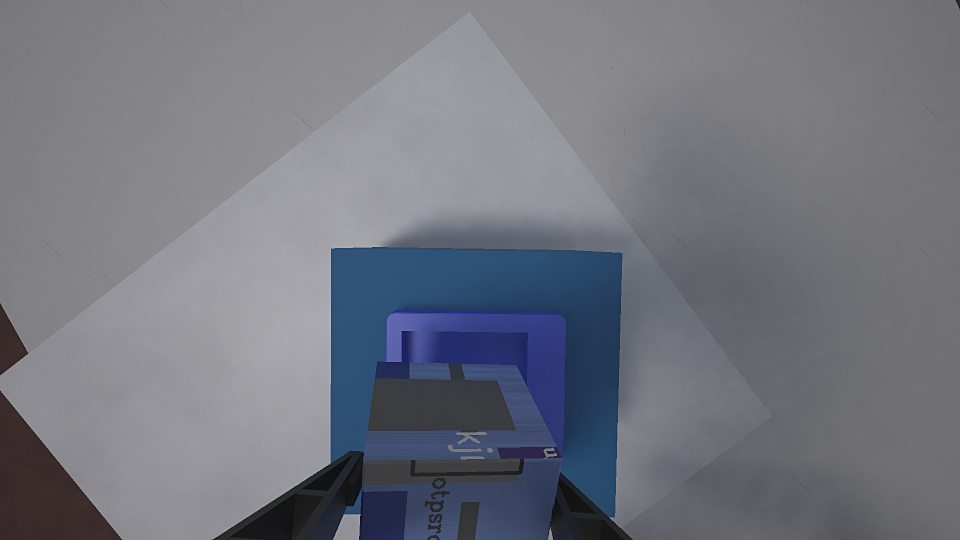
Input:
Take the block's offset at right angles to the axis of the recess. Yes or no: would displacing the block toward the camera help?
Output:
Yes
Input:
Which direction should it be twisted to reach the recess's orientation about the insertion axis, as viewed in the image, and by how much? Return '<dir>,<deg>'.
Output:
counterclockwise,4
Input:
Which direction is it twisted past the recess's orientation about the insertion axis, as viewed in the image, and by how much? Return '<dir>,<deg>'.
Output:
clockwise,4
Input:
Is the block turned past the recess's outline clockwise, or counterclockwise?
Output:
clockwise
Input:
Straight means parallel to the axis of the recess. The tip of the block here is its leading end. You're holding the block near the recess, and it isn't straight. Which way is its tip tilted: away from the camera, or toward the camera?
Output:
toward
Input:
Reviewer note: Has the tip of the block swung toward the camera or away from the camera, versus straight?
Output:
The tip has swung 12° toward the camera.
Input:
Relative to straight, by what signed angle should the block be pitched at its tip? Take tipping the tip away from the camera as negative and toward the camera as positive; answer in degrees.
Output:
-12°
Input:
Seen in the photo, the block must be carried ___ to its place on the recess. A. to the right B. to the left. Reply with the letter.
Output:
A
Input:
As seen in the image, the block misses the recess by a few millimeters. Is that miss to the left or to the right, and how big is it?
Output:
To the left, 7 mm
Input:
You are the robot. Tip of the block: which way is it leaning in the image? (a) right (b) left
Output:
b
